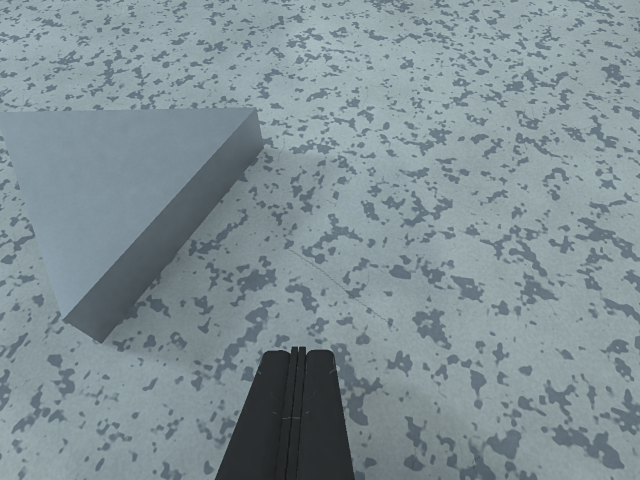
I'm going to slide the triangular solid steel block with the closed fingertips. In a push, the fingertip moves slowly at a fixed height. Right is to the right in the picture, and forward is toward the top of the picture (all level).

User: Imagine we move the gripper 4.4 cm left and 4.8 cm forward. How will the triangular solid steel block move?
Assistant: It slides along with almost no turn.
